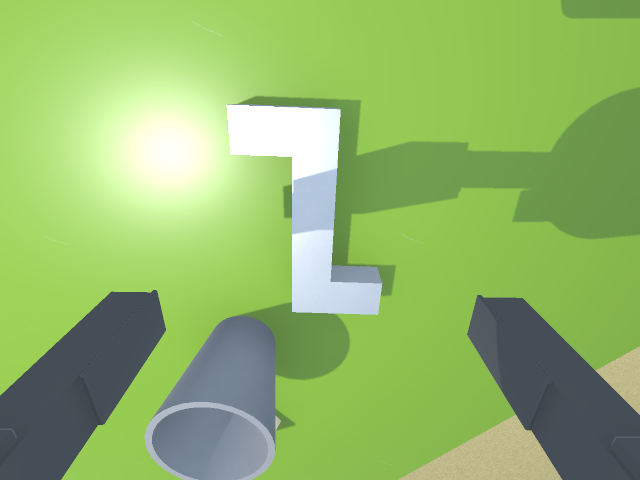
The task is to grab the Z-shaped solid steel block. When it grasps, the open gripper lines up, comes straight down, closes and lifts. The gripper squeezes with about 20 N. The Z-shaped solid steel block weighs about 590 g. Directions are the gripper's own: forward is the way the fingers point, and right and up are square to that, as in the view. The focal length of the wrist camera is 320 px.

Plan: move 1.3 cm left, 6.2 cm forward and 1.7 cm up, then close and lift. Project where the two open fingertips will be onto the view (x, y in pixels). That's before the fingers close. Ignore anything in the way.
[186, 206] and [399, 209]

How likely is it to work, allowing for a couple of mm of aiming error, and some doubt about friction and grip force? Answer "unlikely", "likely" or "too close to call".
unlikely
